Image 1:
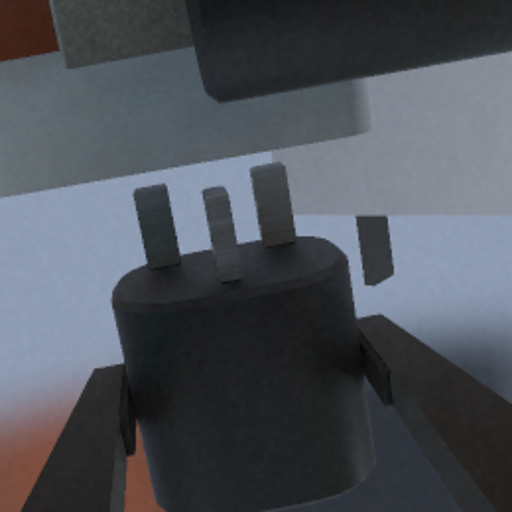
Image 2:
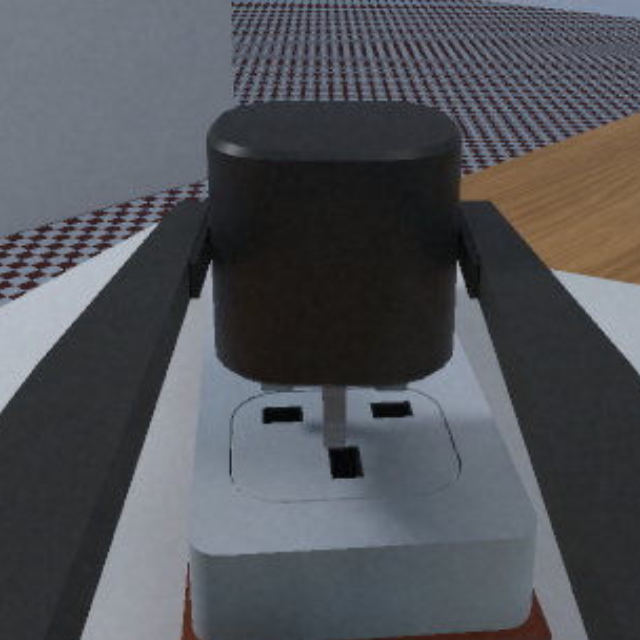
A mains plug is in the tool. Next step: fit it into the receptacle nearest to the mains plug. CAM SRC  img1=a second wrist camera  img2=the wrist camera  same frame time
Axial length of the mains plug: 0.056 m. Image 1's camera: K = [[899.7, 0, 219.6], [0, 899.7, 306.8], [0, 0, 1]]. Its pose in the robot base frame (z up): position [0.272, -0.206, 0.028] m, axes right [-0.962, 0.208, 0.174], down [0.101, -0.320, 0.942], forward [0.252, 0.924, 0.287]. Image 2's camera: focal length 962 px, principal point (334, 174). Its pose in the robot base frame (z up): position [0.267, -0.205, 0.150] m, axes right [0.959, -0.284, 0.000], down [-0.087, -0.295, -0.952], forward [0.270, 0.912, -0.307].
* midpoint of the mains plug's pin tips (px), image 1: (211, 183)
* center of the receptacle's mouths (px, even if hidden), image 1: (194, 140)
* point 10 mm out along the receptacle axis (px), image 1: (205, 196)
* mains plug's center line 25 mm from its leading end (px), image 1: (235, 318)
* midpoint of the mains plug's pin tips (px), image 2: (334, 413)
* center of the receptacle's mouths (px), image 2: (341, 438)
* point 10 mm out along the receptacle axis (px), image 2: (341, 393)
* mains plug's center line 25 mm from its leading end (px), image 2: (334, 290)
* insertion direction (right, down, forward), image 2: [0.00, 0.95, 0.31]
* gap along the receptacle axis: 7.5 mm
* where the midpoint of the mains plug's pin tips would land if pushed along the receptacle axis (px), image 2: (334, 448)
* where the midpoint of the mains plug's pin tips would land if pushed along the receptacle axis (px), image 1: (203, 140)

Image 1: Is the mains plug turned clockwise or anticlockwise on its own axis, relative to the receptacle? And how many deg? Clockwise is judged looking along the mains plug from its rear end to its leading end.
clockwise, 5°

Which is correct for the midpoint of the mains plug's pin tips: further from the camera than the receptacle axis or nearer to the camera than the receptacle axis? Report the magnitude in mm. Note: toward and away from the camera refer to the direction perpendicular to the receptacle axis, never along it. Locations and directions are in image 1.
nearer, 3.0 mm
